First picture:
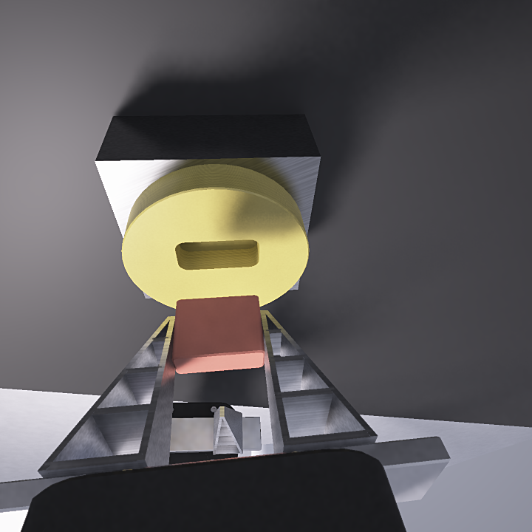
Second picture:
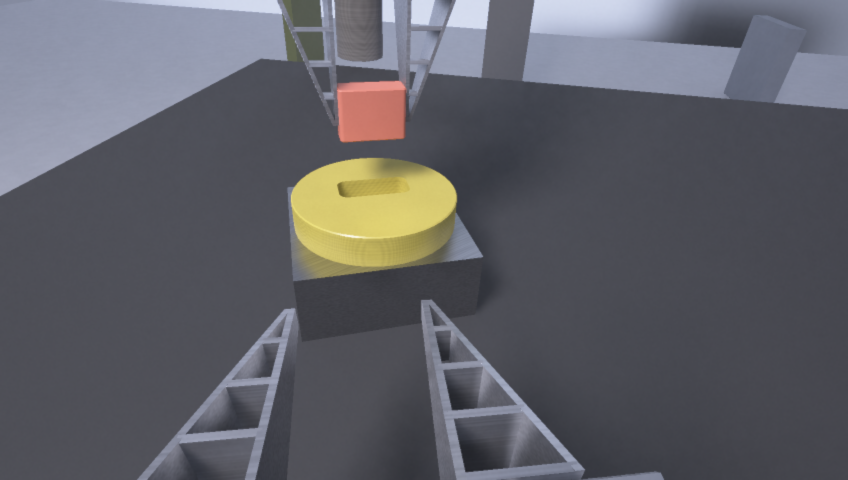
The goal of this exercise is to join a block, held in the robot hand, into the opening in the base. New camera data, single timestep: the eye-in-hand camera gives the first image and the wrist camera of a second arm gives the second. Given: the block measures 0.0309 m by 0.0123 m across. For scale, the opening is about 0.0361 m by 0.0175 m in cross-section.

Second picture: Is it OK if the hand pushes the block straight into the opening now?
Yes. It's lined up and straight, so guide it straight in.

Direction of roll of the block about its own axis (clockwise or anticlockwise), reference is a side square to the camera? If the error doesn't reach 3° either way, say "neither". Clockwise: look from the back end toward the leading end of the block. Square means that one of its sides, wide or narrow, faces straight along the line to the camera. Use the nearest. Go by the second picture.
anticlockwise

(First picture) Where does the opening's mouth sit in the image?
x=218, y=255

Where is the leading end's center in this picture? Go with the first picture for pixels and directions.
x=218, y=305

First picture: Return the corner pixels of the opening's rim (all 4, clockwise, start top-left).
x=173, y=243, x=260, y=239, x=259, y=266, x=179, y=270

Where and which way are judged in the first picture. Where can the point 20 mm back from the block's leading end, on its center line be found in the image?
x=219, y=352

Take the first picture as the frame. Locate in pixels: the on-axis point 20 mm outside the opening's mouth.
x=219, y=291

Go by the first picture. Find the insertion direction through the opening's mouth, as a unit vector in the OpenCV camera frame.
[-0.10, -0.75, 0.66]

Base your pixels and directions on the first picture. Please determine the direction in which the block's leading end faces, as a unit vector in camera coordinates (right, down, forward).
[-0.10, -0.75, 0.66]

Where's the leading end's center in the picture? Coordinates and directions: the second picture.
x=371, y=136

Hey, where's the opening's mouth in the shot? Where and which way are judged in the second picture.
x=373, y=186

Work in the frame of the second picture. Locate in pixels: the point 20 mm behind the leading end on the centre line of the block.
x=371, y=94

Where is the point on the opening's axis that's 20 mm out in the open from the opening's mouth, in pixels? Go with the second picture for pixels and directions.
x=372, y=150

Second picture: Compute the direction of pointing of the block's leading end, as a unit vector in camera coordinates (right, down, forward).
[-0.04, 0.83, 0.56]

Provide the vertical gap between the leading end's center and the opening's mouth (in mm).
27.2 mm

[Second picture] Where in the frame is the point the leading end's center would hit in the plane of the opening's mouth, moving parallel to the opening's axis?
x=373, y=186

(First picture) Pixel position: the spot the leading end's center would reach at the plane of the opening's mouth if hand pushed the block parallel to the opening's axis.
x=217, y=254

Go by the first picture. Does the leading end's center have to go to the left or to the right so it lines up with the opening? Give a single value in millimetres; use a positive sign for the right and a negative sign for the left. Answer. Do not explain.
0.3

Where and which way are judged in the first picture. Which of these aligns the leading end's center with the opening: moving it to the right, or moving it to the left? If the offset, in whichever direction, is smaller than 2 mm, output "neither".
neither
